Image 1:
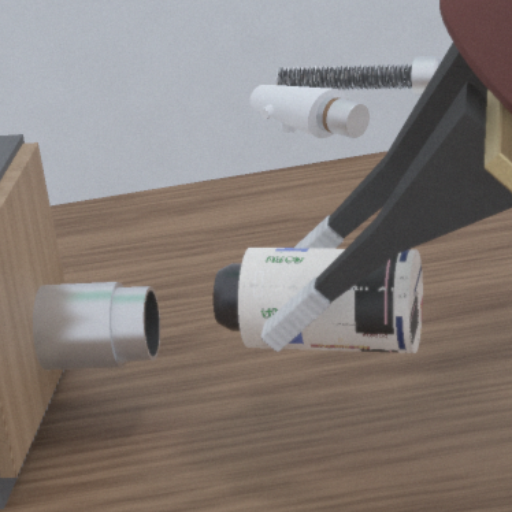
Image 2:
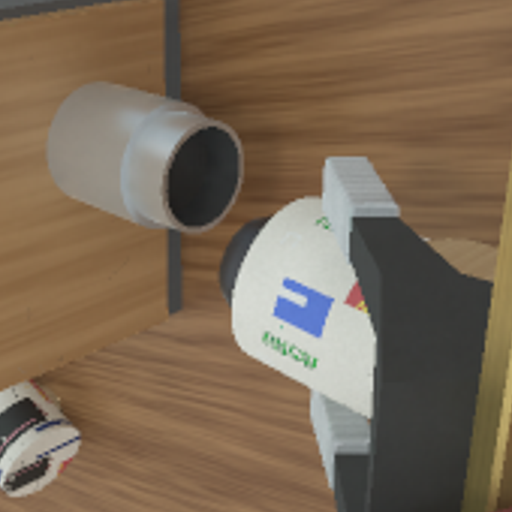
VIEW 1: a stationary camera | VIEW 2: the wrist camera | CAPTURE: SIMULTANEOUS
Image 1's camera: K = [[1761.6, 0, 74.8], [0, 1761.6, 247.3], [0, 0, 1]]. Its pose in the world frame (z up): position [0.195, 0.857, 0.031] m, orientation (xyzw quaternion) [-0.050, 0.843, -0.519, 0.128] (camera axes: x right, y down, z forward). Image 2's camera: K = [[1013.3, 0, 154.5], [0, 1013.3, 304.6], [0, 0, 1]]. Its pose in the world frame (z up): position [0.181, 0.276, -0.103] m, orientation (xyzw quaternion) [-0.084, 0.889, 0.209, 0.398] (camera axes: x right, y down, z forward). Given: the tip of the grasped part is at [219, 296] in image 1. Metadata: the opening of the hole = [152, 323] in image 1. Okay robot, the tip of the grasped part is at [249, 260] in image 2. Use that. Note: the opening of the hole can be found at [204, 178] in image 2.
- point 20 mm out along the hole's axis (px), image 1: [210, 321]
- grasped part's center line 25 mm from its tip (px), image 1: [294, 298]
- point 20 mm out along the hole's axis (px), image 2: [272, 200]
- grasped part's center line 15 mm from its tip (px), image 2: [309, 288]
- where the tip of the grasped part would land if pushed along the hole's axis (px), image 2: [160, 225]
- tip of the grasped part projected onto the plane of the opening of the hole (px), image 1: [142, 299]

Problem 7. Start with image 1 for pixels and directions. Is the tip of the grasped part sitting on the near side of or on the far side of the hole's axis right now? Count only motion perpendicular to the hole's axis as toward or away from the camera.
near side

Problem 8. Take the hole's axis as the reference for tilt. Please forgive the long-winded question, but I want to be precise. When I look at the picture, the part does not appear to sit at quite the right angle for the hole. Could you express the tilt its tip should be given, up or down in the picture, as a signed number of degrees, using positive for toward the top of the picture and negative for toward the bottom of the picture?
-4°

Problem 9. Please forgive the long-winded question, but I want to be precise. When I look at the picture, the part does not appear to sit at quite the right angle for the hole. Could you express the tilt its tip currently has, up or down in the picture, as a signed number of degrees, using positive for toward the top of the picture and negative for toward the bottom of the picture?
+4°

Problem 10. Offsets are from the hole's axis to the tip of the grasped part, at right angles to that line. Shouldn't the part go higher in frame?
No

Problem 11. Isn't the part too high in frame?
Yes

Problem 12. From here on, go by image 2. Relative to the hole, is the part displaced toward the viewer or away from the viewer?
Toward the viewer

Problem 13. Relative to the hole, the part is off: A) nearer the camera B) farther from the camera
A
